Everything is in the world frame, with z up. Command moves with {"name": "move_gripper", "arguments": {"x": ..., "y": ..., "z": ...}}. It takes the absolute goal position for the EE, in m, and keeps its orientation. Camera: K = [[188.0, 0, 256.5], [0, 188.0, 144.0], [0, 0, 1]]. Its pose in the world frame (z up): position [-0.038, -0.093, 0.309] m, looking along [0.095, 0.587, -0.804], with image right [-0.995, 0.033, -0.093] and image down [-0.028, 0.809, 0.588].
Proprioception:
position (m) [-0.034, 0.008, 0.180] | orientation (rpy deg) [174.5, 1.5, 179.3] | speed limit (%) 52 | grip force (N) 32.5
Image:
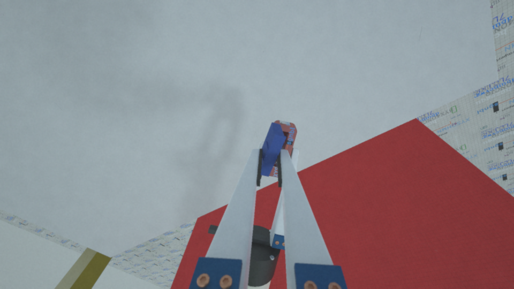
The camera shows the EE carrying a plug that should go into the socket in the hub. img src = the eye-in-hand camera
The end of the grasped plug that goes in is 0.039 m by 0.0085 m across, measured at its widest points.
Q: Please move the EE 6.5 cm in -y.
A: {"name": "move_gripper", "arguments": {"x": -0.034, "y": -0.057, "z": 0.180}}
